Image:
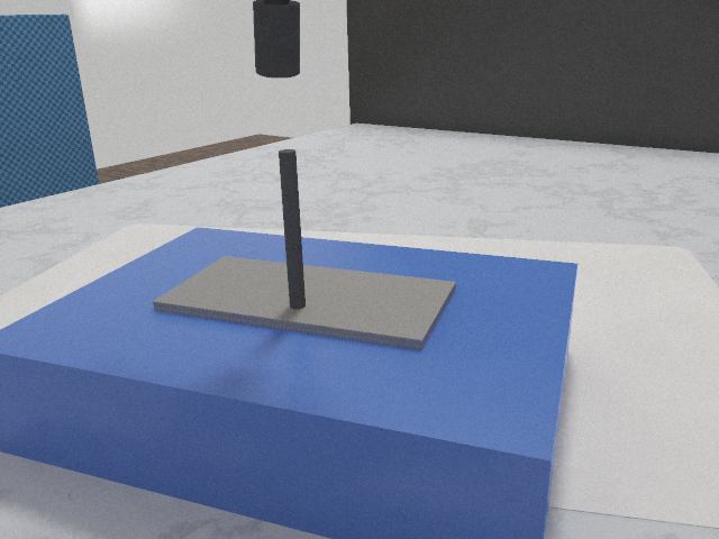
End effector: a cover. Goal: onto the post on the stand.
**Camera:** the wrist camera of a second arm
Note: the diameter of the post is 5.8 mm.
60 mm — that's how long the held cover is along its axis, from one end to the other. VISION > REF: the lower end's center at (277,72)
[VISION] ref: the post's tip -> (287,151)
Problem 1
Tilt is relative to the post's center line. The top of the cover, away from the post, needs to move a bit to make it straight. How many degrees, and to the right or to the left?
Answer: 3° to the left
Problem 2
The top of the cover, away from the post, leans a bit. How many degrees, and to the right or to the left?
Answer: 3° to the right
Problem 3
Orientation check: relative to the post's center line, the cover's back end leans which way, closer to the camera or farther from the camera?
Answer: closer
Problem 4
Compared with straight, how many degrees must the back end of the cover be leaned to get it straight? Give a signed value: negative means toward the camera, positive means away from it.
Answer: +10°
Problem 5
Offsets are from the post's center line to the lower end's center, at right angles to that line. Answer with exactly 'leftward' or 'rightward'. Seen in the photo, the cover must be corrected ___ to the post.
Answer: rightward
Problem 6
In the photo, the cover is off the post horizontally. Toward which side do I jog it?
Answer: The right side
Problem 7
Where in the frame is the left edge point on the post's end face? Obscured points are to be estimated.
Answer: (278,151)
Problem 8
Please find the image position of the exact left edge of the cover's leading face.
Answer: (255,72)
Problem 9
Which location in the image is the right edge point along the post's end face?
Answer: (296,150)
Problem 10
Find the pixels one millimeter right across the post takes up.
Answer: 3.0
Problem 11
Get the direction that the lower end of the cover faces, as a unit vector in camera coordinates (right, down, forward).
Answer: [-0.04, 0.86, 0.51]
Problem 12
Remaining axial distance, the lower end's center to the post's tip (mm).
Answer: 24.9 mm
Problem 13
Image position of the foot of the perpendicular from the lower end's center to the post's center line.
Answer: (281,72)
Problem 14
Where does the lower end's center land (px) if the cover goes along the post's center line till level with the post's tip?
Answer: (283,152)
